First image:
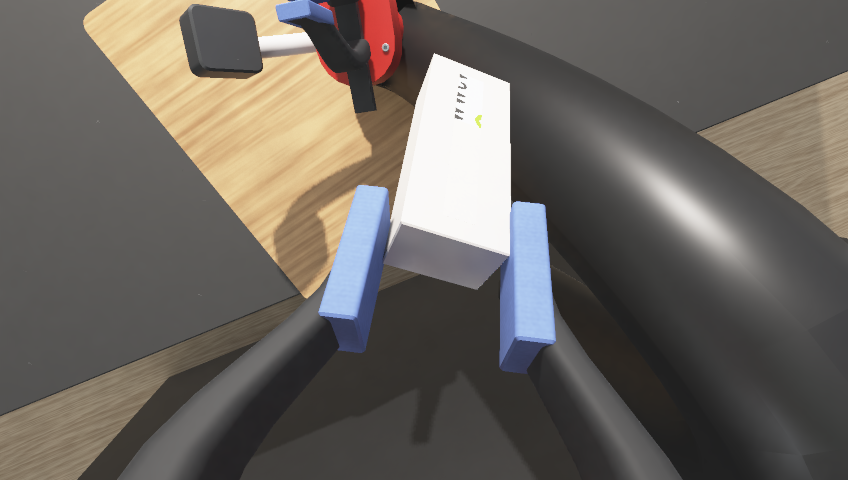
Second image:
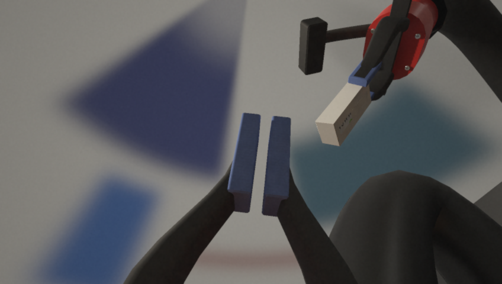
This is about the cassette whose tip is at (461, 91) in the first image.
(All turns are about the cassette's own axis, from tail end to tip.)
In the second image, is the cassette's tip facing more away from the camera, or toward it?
toward
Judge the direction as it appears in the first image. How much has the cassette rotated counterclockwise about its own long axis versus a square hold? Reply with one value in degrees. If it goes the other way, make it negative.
-17
